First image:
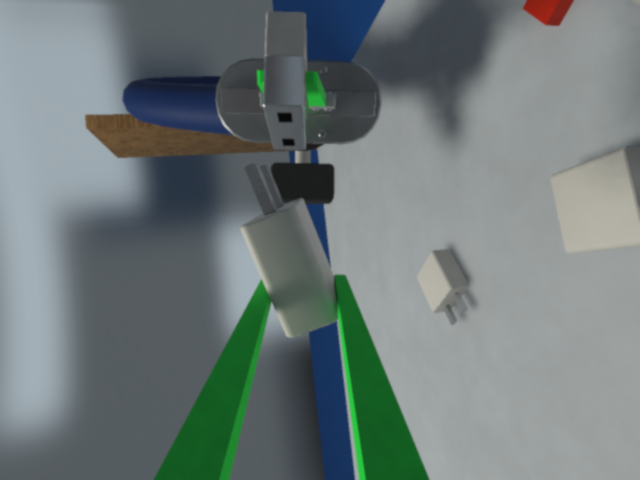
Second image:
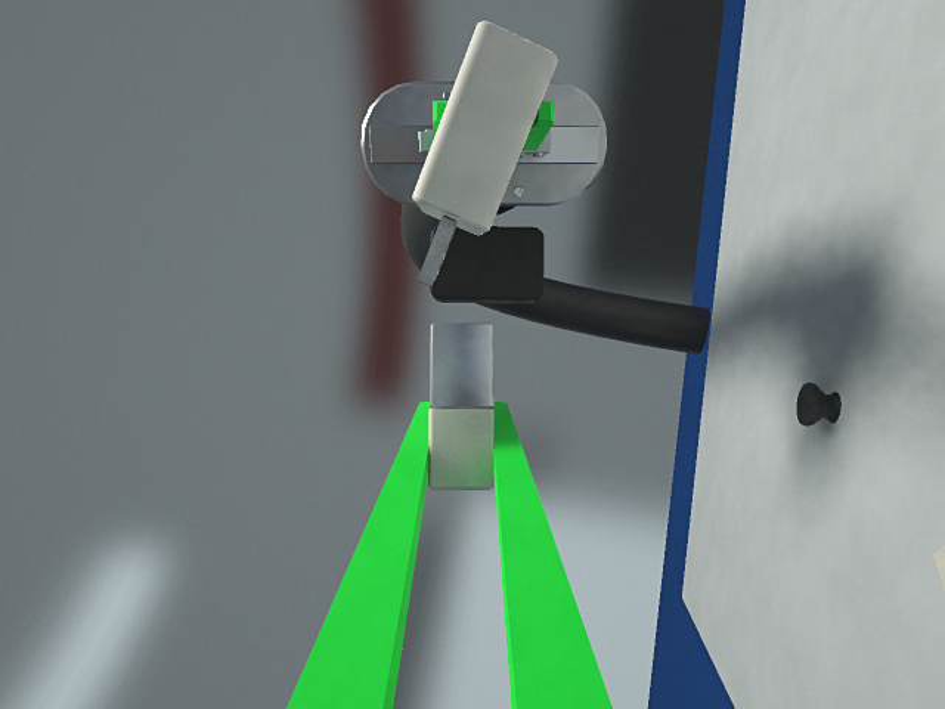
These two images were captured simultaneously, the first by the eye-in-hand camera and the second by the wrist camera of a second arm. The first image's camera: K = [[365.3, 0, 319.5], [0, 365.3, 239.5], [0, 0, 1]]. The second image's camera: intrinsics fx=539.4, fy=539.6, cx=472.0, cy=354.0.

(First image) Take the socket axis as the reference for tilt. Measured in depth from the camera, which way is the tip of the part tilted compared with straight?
Toward the camera
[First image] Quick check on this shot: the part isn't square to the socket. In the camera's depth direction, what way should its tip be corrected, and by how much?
Away from the camera, 16°
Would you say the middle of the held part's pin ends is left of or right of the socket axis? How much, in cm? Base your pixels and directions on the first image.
1.1 cm left
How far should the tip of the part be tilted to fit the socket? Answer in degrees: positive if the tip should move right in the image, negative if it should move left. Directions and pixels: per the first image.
+24°
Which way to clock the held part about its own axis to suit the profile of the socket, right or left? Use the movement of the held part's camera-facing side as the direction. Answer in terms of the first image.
right
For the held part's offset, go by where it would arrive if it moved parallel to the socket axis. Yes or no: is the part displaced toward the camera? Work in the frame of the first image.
Yes
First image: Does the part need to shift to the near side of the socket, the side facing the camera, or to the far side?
far
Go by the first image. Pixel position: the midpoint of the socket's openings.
(286, 130)
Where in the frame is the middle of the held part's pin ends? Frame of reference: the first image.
(257, 165)
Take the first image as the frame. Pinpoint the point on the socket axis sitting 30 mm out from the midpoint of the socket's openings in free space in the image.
(284, 204)
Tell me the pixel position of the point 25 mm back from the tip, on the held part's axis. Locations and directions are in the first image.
(282, 227)
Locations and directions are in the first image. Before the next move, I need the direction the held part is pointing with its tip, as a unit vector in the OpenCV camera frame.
[-0.36, -0.92, -0.16]
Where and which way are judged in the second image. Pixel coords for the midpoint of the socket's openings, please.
(463, 337)
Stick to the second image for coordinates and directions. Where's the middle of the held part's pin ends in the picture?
(426, 281)
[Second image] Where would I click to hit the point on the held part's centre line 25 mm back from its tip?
(460, 195)
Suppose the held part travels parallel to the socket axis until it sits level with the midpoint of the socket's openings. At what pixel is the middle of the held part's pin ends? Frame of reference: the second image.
(426, 341)
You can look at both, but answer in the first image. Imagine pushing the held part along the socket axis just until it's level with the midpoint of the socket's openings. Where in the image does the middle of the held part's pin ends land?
(258, 122)
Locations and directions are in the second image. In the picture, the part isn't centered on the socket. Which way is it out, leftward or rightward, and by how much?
Leftward, 10 mm
